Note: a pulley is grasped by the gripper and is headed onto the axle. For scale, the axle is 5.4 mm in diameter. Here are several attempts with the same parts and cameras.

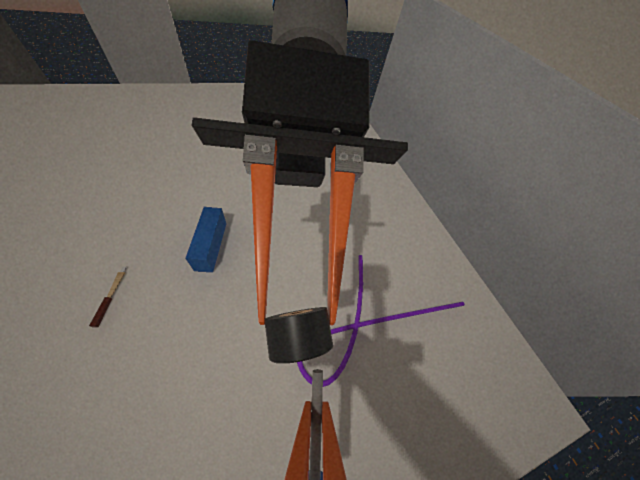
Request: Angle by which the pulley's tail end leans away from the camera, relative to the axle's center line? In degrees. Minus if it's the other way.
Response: 3
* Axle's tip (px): [317, 371]
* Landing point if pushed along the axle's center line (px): [301, 367]
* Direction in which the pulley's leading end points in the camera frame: [0.17, 0.97, -0.20]

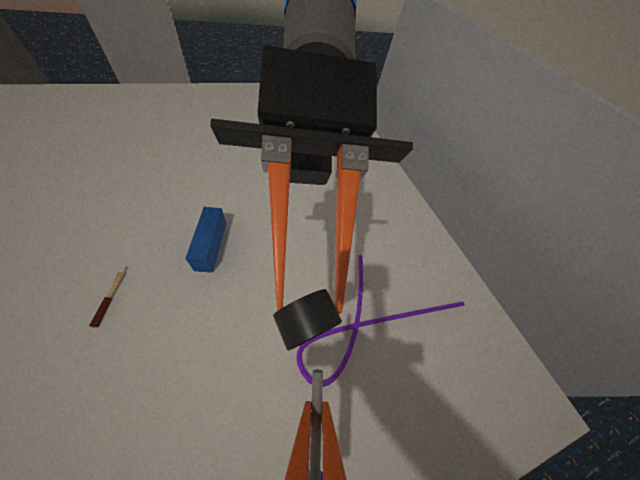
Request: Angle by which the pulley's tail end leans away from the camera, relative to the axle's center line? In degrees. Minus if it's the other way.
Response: 11
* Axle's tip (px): [317, 371]
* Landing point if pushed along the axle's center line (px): [314, 364]
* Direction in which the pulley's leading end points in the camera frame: [0.44, 0.84, -0.31]

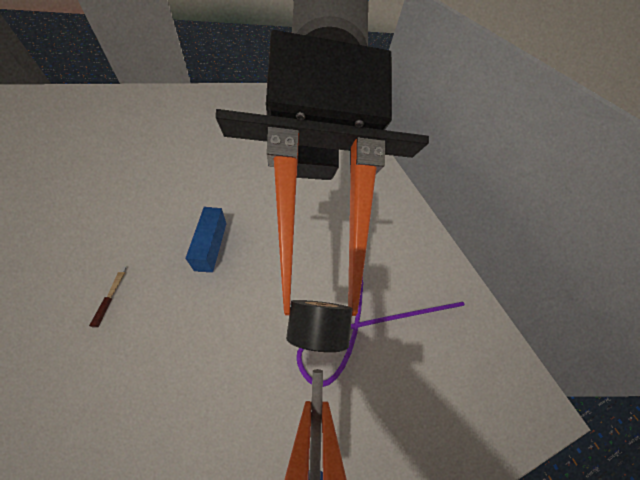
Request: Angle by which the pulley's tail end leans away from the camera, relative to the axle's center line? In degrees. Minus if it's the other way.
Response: 1
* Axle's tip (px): [317, 371]
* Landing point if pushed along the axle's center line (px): [316, 366]
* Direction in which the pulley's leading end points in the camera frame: [-0.12, 0.98, -0.17]

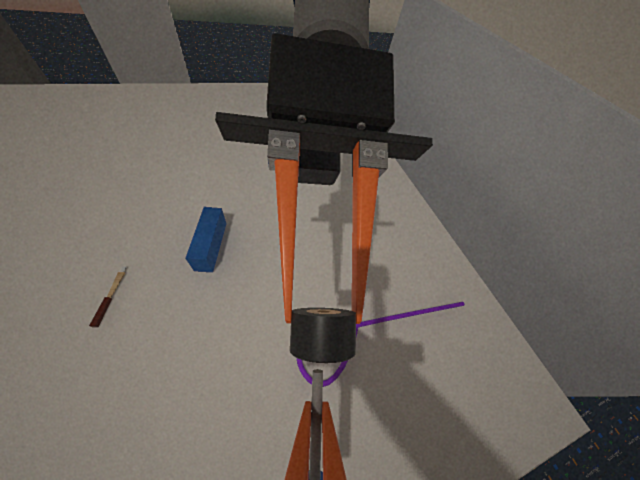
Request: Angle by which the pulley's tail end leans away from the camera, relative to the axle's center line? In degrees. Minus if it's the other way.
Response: 0
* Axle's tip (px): [317, 371]
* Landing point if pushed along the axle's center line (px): [322, 370]
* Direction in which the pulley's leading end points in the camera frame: [-0.03, 0.99, -0.16]

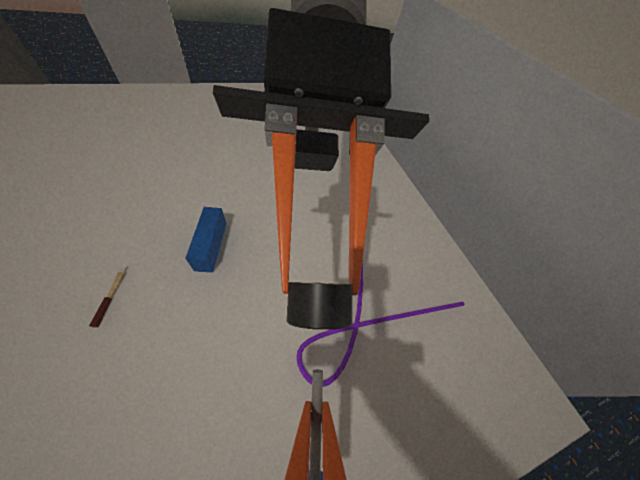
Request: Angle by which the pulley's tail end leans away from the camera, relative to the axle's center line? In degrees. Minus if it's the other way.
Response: 0
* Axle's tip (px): [317, 371]
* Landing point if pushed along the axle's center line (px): [317, 371]
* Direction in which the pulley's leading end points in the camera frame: [-0.03, 0.99, -0.16]

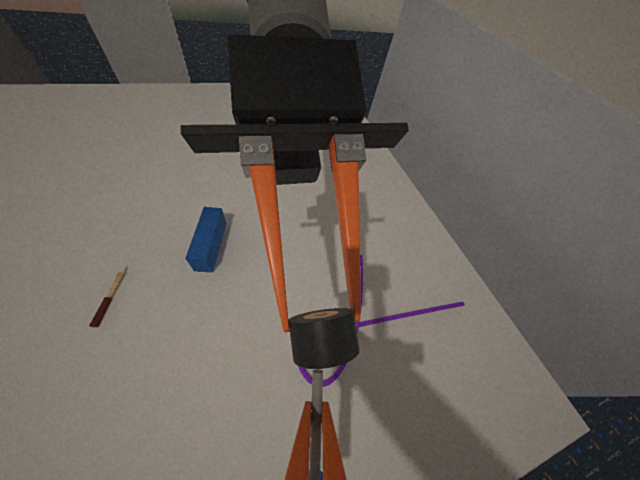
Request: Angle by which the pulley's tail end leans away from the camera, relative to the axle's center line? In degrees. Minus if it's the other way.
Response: -2
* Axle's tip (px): [317, 371]
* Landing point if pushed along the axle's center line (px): [326, 371]
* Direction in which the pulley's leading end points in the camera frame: [0.14, 0.98, -0.13]

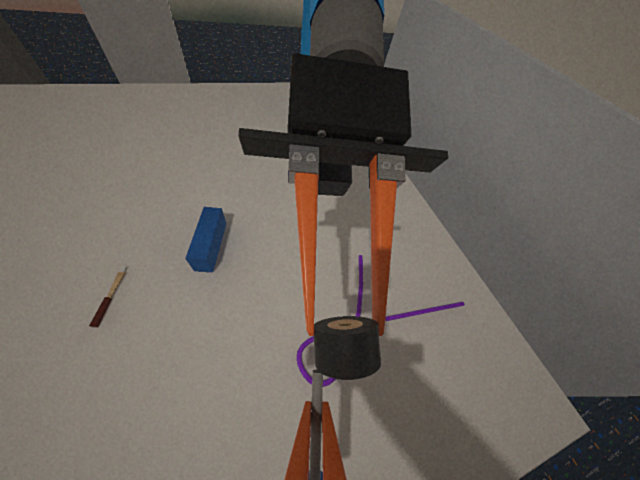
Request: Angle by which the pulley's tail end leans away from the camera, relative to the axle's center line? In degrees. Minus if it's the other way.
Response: -5
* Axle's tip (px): [317, 371]
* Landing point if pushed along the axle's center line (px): [347, 369]
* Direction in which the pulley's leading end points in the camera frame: [0.06, 1.00, -0.08]

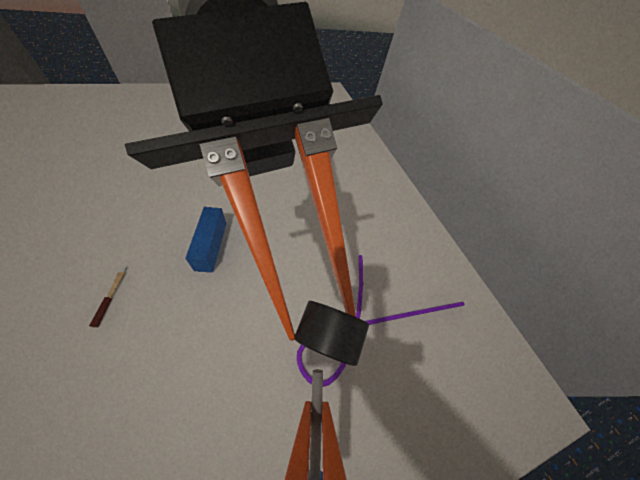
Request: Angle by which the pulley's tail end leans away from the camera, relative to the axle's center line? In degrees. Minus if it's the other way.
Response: 11
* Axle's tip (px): [317, 371]
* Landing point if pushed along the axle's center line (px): [324, 373]
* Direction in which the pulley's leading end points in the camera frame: [-0.36, 0.88, -0.31]
